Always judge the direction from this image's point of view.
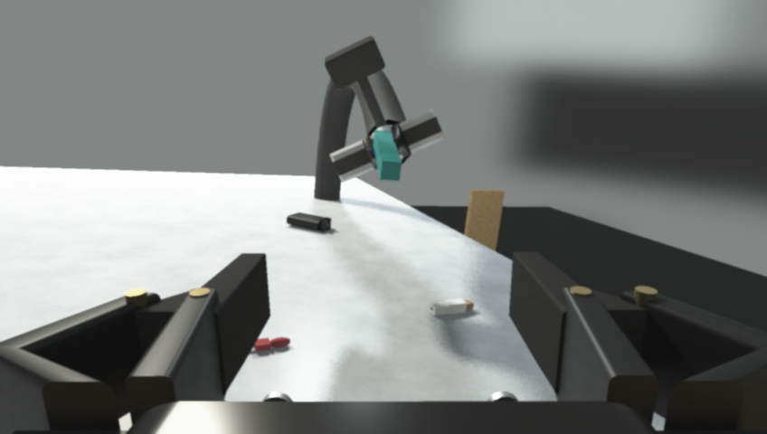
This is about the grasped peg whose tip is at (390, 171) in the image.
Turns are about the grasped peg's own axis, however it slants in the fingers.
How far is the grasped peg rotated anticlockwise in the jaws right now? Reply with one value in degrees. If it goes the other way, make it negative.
-29.1
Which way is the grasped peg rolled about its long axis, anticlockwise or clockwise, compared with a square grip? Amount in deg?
Clockwise, 29.1°
